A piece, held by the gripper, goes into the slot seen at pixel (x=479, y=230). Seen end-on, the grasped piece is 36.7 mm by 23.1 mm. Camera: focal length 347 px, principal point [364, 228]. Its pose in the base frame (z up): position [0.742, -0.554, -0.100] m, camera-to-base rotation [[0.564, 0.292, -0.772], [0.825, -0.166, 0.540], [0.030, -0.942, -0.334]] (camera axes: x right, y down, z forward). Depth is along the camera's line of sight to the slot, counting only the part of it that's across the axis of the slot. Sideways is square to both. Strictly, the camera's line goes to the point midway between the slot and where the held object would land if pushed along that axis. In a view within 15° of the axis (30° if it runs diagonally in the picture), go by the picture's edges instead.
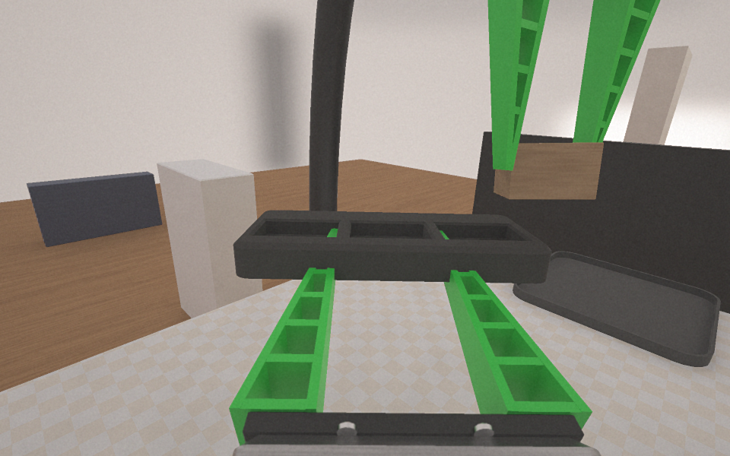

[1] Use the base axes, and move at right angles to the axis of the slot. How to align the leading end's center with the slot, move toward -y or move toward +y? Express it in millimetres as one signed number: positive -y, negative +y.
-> 20.4
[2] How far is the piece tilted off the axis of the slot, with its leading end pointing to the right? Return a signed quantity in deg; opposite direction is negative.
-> 4
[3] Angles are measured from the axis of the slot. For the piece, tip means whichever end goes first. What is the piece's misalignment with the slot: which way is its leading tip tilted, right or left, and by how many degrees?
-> Right, 4 degrees
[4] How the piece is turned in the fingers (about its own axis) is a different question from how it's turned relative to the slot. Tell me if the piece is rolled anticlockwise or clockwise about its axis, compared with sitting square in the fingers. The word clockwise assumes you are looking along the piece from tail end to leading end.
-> Clockwise
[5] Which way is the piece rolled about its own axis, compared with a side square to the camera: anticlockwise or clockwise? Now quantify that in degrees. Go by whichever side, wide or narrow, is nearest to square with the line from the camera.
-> 23° anticlockwise
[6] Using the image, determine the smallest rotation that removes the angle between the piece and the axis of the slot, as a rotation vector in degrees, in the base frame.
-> [1, 5, 0]
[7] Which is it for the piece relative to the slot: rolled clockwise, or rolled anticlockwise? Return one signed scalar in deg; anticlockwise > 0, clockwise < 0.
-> -5
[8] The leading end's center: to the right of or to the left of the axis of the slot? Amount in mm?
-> 24.4 mm right
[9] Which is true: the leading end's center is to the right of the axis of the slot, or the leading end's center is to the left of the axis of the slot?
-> Right
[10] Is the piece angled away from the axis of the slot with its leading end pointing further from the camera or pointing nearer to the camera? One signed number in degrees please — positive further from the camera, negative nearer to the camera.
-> -3
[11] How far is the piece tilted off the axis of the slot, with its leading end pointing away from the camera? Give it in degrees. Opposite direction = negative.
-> -3
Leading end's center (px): [540, 195]
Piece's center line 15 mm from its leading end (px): [544, 163]
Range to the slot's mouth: 17.9 cm
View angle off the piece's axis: 82°
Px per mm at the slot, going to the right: 2.1
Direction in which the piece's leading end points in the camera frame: [0.01, 0.97, 0.23]
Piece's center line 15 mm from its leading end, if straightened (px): [546, 163]
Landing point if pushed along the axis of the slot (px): [533, 233]
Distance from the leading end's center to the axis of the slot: 26.0 mm
